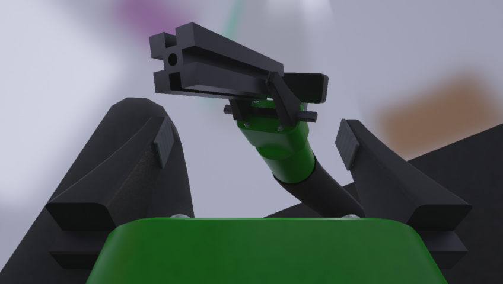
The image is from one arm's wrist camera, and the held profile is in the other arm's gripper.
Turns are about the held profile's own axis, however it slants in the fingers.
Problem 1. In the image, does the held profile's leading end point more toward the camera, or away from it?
Toward
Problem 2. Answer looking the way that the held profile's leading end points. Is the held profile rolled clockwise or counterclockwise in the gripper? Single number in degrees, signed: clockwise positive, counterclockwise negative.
11
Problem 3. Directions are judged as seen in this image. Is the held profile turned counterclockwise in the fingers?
Yes
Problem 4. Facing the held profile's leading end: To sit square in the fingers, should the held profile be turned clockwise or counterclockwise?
Clockwise
